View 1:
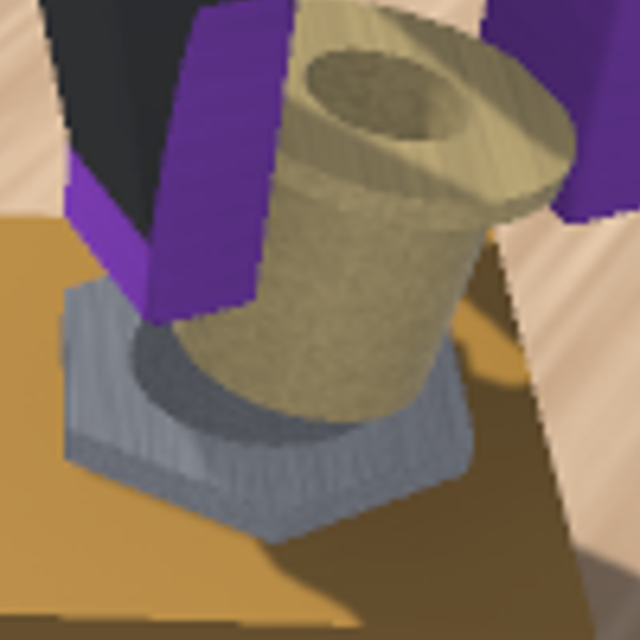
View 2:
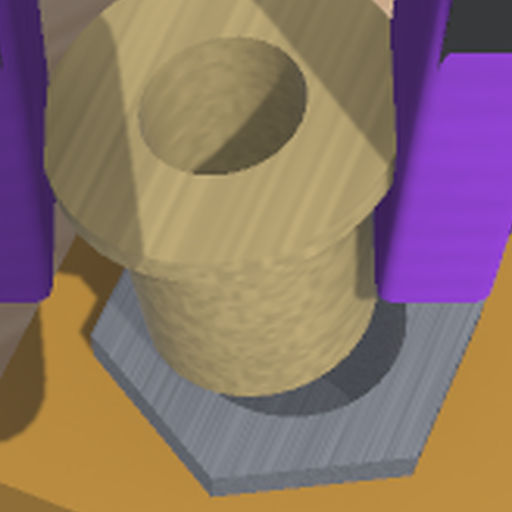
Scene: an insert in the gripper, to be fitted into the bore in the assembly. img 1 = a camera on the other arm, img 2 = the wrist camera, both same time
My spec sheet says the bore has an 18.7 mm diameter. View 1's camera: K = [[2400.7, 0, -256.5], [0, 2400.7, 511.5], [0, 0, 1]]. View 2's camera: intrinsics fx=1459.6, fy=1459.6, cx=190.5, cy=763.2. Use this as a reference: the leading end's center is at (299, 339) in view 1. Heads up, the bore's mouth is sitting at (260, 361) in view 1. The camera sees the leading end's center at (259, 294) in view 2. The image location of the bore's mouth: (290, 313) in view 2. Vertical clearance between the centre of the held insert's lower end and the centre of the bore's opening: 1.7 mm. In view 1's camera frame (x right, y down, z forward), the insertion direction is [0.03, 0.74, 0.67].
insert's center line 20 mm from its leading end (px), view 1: (386, 98)
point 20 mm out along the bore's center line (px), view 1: (295, 124)
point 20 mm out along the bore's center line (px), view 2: (309, 138)
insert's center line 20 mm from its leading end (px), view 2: (222, 108)
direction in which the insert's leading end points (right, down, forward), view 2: [0.17, 0.32, 0.93]
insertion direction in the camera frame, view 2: [0.00, 0.29, 0.96]
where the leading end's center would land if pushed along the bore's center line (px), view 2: (258, 307)
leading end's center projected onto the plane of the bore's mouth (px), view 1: (296, 358)
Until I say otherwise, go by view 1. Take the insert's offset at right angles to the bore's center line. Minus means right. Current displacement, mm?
-2.4 mm
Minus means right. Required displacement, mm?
2.4 mm
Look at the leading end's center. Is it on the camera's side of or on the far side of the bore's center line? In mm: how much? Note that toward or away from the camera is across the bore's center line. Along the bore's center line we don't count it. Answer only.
far side, 0.9 mm
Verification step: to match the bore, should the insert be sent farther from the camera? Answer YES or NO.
NO
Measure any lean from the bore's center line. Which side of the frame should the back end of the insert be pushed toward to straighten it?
Left
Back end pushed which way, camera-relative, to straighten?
Toward the camera.
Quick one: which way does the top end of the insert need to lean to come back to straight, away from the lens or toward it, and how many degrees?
Toward the lens, 3.6°
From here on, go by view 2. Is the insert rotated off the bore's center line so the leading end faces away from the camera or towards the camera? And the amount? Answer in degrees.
towards, 1.0°
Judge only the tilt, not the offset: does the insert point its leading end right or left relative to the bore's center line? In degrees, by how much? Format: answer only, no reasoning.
right, 9.7°
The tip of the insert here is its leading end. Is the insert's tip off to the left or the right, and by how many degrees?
The right, 9.7°
